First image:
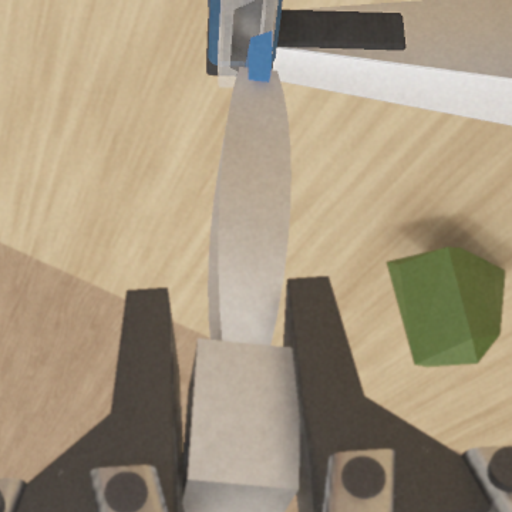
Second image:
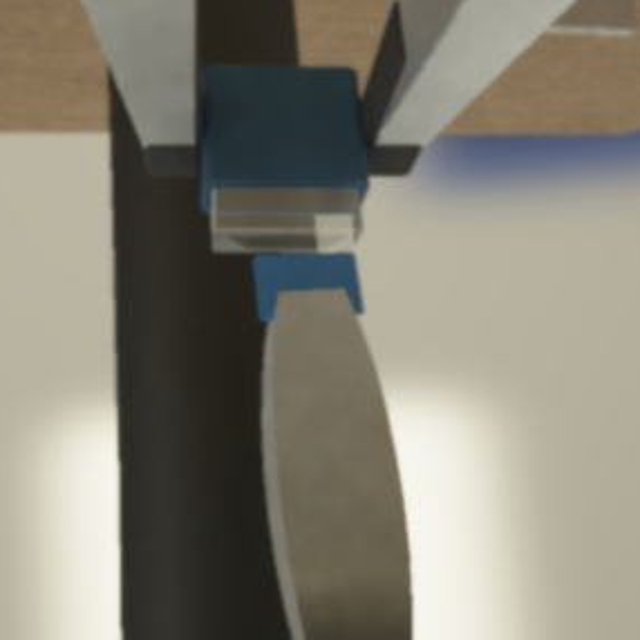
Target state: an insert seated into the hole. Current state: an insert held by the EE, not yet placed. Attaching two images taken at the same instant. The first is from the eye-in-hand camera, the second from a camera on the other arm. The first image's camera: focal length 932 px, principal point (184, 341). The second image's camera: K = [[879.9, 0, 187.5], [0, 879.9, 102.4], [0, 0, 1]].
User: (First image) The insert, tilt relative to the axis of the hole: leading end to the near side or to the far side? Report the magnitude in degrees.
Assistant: near side, 3.7°
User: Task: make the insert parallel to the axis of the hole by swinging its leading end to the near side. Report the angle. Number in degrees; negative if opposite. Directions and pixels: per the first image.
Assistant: -3.7
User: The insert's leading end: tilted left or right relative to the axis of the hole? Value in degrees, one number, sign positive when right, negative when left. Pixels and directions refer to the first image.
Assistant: 4.0
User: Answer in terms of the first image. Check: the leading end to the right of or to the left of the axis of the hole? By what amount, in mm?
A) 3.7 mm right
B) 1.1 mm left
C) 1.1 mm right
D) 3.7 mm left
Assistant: C
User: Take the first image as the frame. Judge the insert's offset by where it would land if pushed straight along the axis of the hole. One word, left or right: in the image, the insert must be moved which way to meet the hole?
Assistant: left
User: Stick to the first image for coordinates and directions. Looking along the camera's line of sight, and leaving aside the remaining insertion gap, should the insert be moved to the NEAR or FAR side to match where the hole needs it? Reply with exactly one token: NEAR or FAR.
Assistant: NEAR
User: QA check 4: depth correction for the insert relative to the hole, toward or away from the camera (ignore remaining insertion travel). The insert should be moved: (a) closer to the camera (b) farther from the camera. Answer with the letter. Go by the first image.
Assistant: a
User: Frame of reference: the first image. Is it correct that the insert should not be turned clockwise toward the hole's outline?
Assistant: Yes
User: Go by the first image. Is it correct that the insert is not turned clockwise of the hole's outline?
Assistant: No
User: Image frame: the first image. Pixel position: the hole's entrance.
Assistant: (247, 39)
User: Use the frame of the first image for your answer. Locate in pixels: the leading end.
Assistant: (255, 61)
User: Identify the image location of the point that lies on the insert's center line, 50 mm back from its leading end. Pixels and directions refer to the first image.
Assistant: (241, 361)
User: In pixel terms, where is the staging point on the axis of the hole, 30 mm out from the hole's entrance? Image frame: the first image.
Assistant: (253, 196)
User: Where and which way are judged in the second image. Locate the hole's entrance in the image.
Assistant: (286, 242)
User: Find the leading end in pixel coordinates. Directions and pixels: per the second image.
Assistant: (302, 256)
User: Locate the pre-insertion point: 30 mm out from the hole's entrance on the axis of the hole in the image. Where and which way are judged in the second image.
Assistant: (299, 478)
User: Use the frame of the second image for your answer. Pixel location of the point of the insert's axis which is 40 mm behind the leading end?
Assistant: (346, 598)
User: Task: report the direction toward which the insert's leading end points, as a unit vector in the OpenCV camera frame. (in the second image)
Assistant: [-0.07, -0.88, 0.46]
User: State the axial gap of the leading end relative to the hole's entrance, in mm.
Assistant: 2.6 mm
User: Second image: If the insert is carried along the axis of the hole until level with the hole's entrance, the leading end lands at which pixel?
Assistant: (300, 238)
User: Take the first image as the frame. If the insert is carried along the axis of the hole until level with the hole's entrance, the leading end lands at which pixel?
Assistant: (255, 49)
